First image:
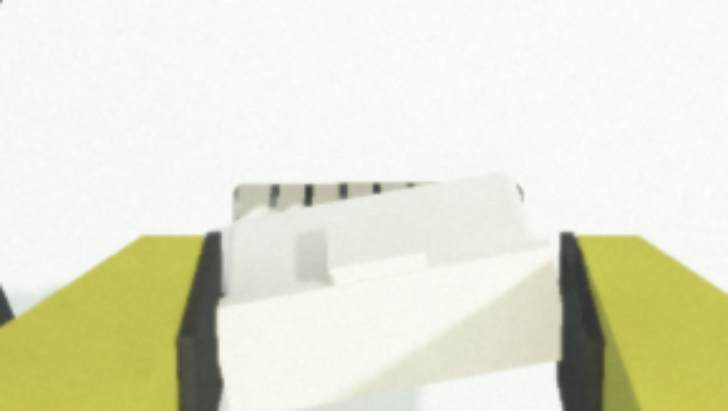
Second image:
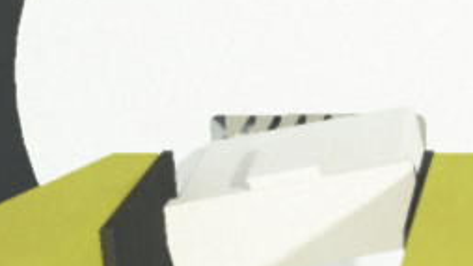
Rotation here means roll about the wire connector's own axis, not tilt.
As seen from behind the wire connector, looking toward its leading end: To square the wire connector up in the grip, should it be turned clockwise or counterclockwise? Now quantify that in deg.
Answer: Clockwise, 10°

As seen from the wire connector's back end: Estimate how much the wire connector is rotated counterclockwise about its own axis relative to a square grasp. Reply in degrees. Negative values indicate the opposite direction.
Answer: 10

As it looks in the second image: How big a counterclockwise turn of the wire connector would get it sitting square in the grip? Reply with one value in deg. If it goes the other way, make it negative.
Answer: -10
